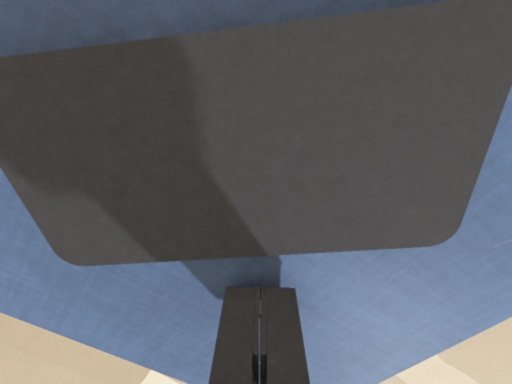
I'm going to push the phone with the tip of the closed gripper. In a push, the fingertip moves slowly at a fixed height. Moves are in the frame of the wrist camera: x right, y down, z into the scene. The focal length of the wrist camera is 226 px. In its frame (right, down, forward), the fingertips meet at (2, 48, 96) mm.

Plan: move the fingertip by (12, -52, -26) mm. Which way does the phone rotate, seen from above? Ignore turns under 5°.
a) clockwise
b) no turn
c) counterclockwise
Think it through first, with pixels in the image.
The push goes from (260, 304) to (300, 178).
In the image, it goes mostly up.
The center of mass is at (235, 164).
The push's line passes right of the center of mass.
Pushing up, right of the center of mass, turns it counterclockwise.
Answer: c

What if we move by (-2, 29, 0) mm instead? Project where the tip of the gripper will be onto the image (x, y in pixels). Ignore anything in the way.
(254, 371)
